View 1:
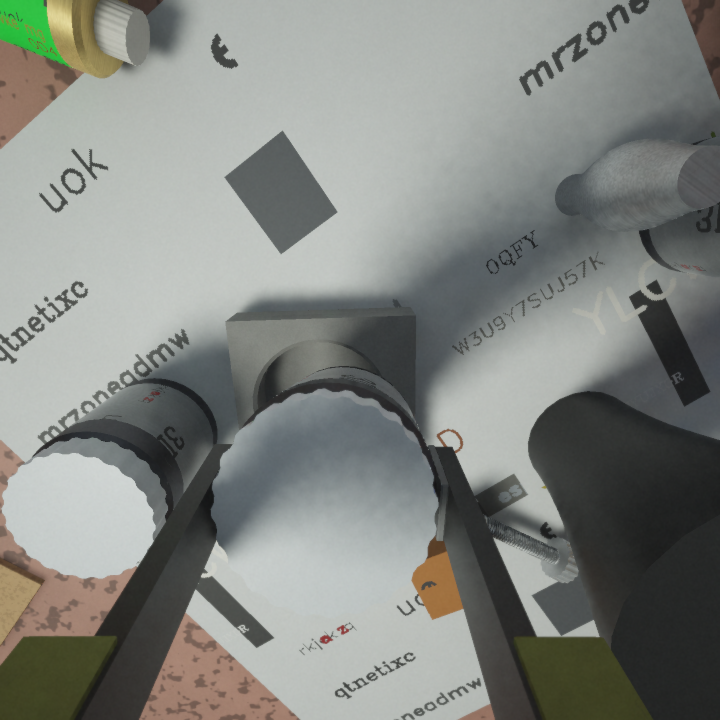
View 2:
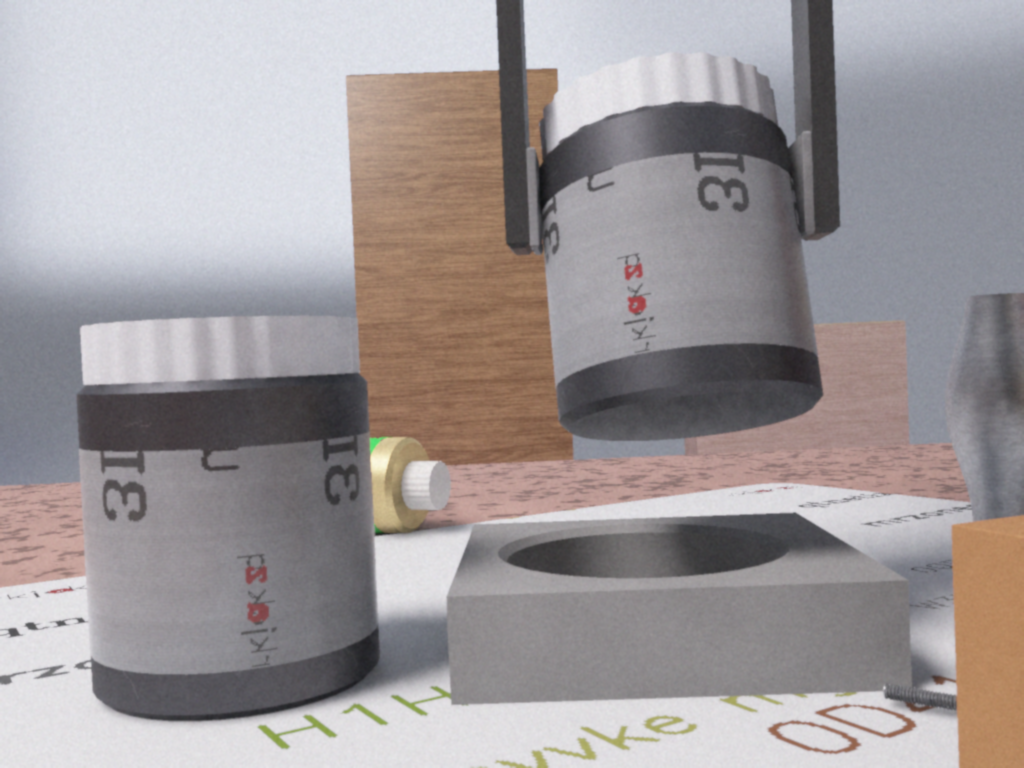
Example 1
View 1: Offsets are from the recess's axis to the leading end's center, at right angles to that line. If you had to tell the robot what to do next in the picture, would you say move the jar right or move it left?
I'd say move it left.
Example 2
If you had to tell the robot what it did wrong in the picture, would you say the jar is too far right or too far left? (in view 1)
I'd say it's too far right.
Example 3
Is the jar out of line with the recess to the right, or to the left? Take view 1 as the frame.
right
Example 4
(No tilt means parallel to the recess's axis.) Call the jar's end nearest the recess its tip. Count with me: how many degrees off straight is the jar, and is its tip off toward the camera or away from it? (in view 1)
14 degrees, away from the camera.
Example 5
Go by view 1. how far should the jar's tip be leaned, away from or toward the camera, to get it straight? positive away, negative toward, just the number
-14°
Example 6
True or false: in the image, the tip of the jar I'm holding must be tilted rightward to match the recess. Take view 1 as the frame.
False
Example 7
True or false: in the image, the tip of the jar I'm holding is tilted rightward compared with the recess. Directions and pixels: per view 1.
True
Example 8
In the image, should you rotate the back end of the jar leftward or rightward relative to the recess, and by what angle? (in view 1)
Rightward, 4°
